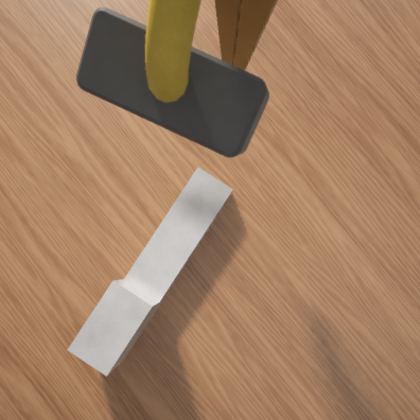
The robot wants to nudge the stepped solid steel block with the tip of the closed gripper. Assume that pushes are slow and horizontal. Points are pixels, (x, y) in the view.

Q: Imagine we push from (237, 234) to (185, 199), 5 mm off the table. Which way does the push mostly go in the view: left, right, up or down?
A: left

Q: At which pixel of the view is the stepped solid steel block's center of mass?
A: (144, 286)

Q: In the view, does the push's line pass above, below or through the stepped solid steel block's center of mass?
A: Above it

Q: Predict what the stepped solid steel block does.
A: It slides, and turns counterclockwise by about 20° (seen from above).
